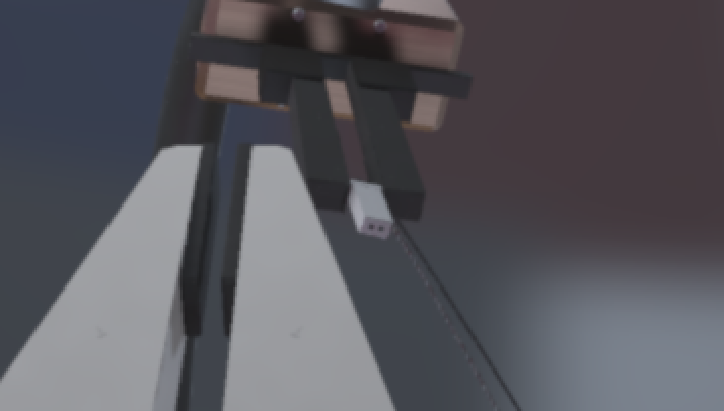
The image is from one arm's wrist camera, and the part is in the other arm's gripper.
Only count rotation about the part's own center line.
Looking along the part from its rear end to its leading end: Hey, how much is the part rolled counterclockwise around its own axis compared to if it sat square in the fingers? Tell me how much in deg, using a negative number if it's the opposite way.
6
